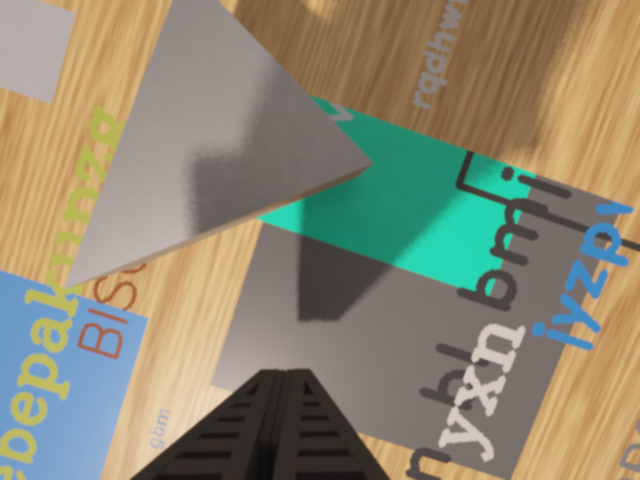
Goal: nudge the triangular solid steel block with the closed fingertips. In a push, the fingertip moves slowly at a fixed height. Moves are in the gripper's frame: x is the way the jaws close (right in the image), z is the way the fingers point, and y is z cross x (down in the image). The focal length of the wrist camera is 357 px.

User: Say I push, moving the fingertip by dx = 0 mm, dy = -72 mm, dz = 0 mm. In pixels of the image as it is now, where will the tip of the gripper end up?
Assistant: [279, 132]

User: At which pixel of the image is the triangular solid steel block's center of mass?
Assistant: [225, 154]

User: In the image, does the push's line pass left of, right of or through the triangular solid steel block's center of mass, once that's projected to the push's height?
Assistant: Right of it

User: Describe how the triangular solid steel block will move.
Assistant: It slides, and turns counterclockwise by about 30° (seen from above).

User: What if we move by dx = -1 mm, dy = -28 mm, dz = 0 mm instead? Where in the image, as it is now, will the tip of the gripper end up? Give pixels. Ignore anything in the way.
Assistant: [280, 293]
